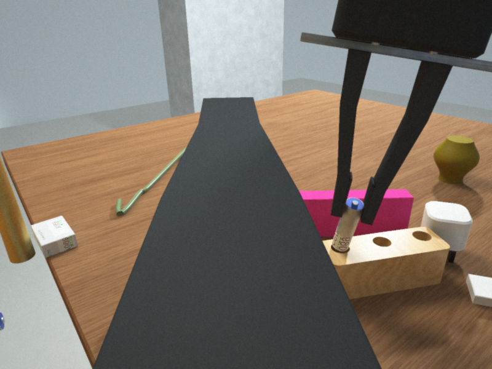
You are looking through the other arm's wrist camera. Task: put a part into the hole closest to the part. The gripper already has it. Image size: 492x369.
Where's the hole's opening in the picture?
[340, 247]
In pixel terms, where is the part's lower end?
[340, 244]
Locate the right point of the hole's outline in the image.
[349, 249]
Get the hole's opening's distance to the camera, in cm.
32.7 cm
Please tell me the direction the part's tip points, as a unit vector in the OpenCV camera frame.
[-0.05, 0.74, 0.67]
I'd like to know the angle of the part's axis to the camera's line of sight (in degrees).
42.0°
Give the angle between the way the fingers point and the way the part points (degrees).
20.3°
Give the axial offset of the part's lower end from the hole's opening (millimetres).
2.0 mm
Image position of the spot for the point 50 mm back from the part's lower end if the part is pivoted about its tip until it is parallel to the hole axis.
[345, 192]
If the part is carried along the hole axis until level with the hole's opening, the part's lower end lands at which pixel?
[340, 246]
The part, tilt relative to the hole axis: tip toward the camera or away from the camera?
Away
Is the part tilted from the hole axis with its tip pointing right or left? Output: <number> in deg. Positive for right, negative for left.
-8.6
